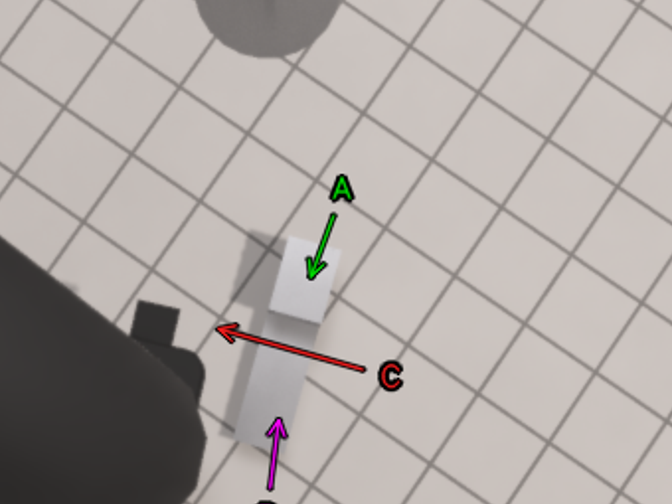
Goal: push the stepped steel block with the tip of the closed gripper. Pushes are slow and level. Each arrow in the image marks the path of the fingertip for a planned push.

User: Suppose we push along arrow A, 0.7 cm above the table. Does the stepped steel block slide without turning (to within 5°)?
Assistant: Yes.
